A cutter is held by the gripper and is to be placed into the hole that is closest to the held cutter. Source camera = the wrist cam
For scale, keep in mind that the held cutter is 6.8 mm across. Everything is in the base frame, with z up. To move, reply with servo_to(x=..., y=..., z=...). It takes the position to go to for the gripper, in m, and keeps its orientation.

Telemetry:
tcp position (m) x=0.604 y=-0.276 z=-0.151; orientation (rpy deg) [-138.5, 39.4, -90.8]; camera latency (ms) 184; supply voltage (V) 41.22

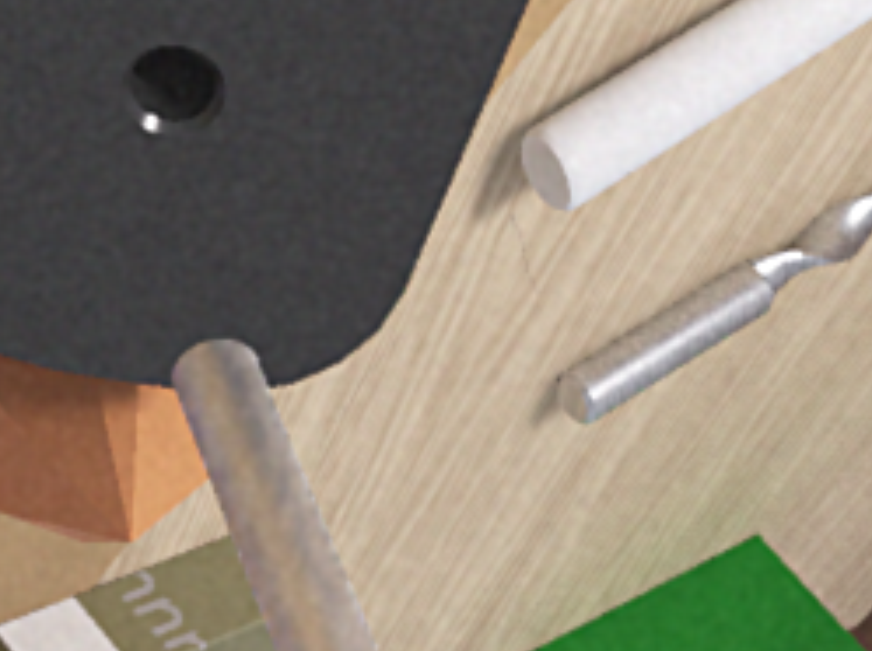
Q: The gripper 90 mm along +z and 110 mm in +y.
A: servo_to(x=0.604, y=-0.166, z=-0.061)
